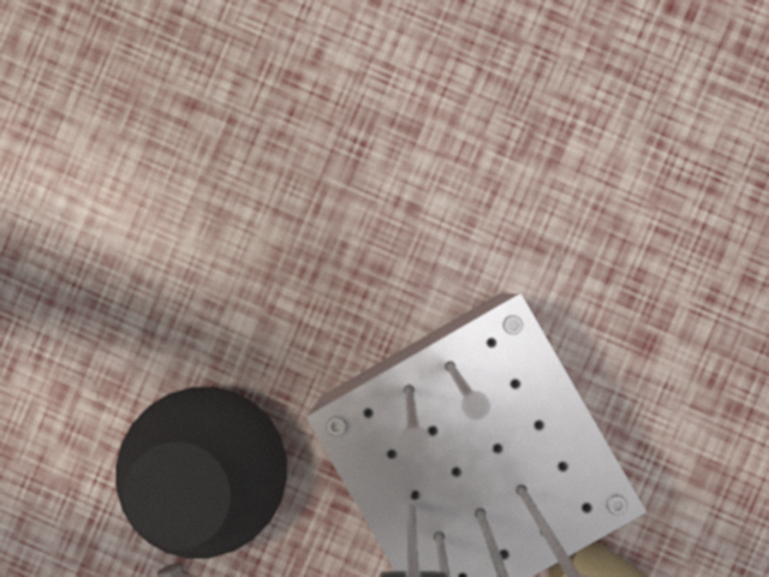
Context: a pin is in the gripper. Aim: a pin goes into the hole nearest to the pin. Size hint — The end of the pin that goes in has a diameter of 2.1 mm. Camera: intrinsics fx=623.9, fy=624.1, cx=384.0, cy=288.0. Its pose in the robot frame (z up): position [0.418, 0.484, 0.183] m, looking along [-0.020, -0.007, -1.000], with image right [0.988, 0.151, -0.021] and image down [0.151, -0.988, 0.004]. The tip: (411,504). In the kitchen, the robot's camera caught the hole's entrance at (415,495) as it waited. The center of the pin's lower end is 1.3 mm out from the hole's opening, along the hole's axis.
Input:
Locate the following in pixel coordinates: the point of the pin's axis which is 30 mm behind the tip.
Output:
(412,557)
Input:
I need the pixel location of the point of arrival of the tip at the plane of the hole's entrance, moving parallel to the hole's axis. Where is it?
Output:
(411,502)
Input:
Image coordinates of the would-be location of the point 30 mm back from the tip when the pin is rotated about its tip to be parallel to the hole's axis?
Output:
(414,557)
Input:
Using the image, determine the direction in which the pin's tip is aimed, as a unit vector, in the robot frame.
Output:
[0.01, 0.00, -1.00]
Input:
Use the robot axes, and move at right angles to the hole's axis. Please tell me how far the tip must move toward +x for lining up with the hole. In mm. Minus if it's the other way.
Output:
0.8
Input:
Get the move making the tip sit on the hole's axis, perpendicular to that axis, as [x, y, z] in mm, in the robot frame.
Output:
[0.8, 1.7, 0.0]
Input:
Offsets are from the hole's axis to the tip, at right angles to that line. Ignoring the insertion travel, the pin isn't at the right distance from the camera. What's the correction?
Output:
Bring it closer to the camera.
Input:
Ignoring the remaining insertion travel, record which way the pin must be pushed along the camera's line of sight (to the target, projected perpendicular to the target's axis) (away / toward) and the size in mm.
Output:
Toward, 1.5 mm
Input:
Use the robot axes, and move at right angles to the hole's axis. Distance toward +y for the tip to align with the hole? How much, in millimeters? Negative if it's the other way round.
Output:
1.7
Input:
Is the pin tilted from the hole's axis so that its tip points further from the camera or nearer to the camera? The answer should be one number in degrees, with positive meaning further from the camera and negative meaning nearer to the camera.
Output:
0
